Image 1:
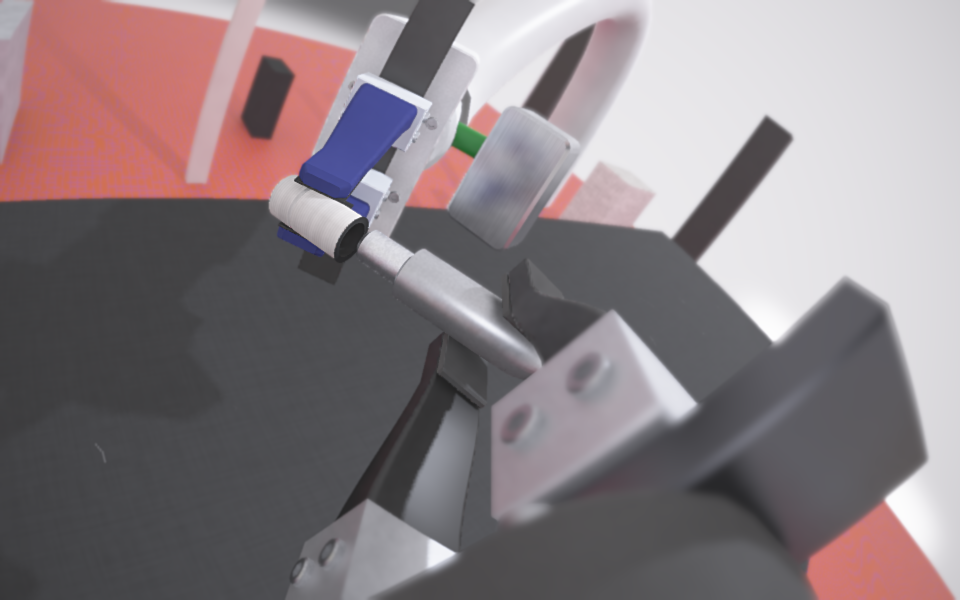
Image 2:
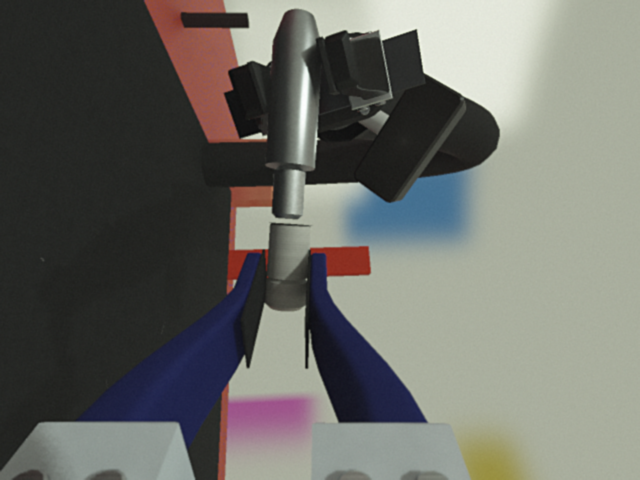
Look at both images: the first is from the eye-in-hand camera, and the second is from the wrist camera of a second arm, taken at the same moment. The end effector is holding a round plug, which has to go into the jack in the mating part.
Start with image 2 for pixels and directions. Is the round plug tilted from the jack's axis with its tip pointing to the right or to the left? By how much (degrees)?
0°

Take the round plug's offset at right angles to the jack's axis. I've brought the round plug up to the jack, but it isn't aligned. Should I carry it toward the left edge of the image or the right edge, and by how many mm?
The right edge, 1.2 mm

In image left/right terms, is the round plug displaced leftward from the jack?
Yes

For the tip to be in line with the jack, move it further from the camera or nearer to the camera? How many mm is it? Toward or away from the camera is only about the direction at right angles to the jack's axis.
Further, 3.7 mm

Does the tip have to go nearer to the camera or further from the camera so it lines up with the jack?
Further
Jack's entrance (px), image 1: [351, 239]
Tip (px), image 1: [364, 242]
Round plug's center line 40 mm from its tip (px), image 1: [503, 335]
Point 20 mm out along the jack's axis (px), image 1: [419, 285]
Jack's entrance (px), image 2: [290, 224]
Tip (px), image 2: [286, 218]
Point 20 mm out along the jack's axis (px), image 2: [295, 153]
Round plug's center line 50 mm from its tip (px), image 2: [298, 30]
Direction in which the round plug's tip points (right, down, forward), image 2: [-0.07, 1.00, 0.05]
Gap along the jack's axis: 1.5 mm
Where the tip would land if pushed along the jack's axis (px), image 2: [286, 224]
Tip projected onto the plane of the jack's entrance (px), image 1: [359, 239]
